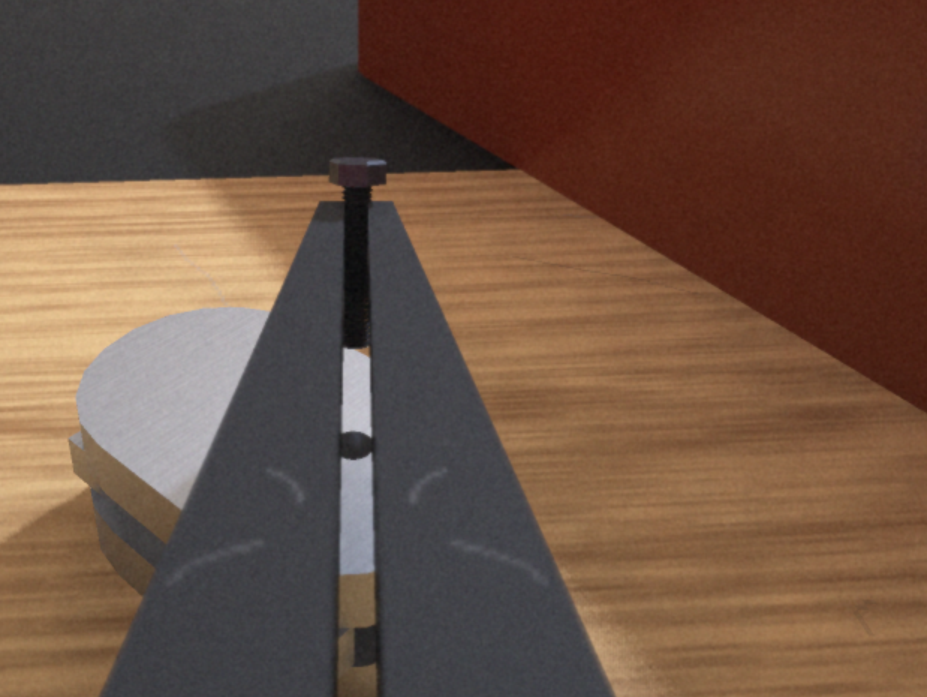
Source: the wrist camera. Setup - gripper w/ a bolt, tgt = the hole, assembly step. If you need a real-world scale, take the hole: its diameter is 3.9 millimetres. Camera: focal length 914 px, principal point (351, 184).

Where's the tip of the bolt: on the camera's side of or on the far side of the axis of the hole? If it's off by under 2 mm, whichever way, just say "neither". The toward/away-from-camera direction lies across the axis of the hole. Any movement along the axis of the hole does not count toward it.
far side
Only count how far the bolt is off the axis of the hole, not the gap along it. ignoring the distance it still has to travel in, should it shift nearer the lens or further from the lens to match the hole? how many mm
nearer the lens, 4.8 mm
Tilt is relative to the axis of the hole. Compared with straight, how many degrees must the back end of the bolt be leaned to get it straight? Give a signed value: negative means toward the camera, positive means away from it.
-19°
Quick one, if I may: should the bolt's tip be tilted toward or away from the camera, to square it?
Away
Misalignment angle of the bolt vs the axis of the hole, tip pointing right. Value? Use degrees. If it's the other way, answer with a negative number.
-1
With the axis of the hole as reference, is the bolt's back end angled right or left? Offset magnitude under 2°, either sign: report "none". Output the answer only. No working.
none
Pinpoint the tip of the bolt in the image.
(354, 345)
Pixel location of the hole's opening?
(353, 445)
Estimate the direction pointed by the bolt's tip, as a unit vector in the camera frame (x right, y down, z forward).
[-0.02, 0.99, 0.11]
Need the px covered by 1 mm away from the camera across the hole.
7.4
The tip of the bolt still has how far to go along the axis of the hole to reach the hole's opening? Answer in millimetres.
7.8 mm
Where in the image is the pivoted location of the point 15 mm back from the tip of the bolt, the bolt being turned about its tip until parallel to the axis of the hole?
(353, 202)
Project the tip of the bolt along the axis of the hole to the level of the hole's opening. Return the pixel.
(354, 411)
